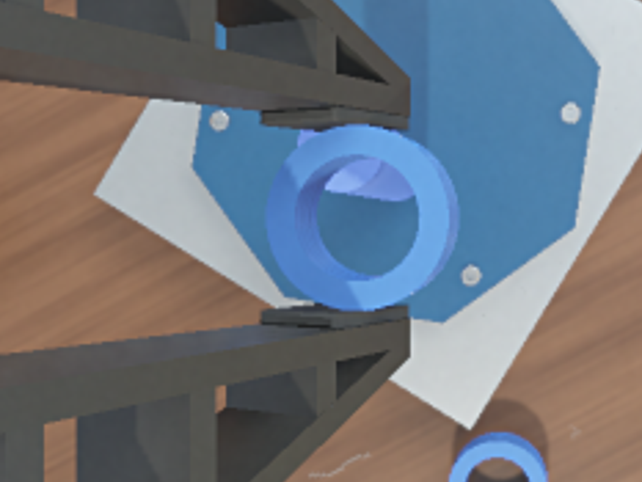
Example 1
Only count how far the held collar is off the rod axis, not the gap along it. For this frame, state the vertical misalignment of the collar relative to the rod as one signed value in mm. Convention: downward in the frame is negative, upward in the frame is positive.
-10.9 mm

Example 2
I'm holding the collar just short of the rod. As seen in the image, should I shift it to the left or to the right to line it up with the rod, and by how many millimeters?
To the left, 10.3 mm

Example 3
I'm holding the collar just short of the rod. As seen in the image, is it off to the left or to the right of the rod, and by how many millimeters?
To the right, 10.3 mm

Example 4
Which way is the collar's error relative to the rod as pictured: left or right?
Right
